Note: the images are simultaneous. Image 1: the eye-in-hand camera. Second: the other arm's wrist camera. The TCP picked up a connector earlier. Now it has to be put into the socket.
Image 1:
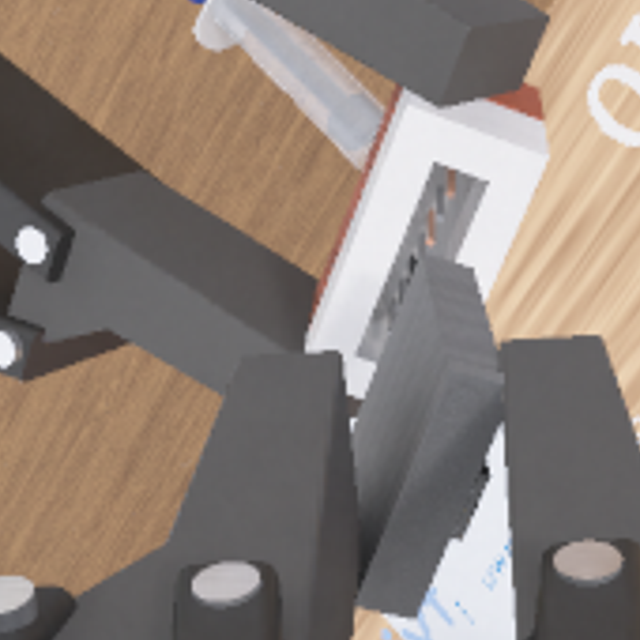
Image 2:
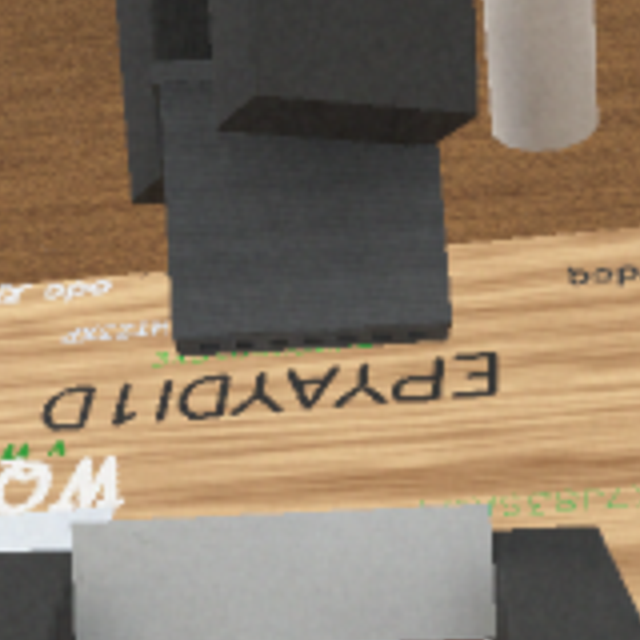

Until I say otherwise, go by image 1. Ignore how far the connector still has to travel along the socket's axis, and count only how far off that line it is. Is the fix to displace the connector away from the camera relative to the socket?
No
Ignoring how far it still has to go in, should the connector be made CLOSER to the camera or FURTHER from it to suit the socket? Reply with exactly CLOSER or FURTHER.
CLOSER
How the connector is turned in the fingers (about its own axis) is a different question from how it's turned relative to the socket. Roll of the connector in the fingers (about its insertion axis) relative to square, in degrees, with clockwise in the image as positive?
24°
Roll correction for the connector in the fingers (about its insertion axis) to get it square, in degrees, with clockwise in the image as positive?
-24°
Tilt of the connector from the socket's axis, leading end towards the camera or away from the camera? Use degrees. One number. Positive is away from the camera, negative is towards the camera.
-1
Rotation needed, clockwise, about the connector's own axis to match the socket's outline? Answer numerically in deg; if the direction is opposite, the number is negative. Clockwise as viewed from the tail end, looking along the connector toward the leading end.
+1
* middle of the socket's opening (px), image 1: x=420, y=271
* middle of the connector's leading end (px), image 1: x=405, y=361
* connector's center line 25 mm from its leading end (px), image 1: x=432, y=499
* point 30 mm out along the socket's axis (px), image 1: x=413, y=406
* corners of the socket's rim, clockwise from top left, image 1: x=434, y=161, x=489, y=181, x=407, y=374, x=354, y=356
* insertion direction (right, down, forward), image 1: [-0.02, -0.46, 0.89]
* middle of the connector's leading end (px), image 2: x=313, y=340
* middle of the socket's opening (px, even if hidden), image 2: x=285, y=520
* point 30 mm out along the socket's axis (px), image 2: x=270, y=178
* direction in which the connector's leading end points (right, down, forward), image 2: [0.07, 0.98, -0.17]
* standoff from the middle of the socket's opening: 16 mm
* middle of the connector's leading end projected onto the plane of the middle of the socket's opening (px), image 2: x=321, y=518
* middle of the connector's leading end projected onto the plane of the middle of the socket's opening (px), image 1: x=410, y=295
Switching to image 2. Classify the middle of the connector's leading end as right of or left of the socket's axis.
right
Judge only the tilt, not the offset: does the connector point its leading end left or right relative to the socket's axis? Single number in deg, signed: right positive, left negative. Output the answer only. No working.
+1
